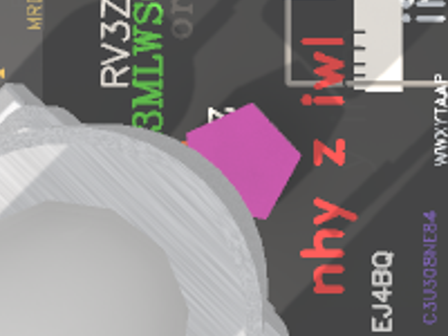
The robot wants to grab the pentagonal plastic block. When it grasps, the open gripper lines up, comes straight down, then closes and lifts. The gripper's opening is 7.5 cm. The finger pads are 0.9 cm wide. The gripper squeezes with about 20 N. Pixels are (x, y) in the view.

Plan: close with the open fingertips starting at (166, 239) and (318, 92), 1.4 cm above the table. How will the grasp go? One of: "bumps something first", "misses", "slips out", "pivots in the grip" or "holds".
holds
